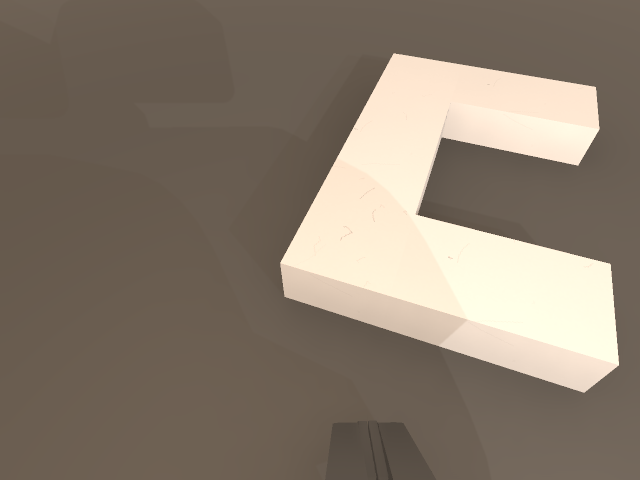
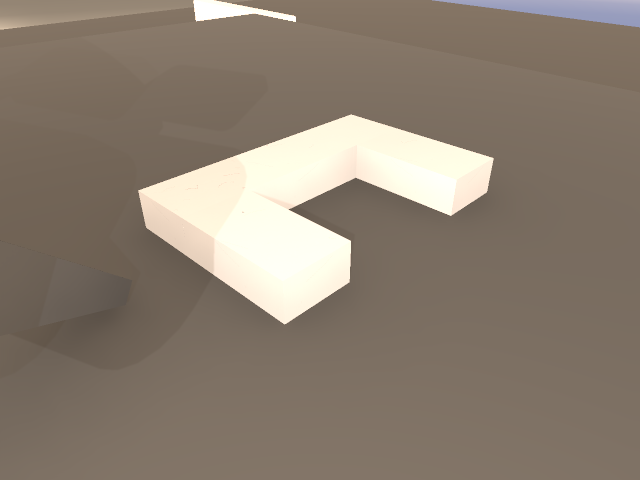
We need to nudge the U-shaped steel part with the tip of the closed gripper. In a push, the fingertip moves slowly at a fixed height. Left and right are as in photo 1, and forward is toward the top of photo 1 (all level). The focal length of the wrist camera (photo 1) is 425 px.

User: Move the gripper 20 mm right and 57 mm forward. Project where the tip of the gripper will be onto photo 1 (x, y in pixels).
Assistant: (420, 238)

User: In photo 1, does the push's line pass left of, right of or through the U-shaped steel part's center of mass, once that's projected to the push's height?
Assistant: Through it

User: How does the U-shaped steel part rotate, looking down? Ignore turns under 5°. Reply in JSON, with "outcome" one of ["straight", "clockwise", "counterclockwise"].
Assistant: {"outcome": "straight"}
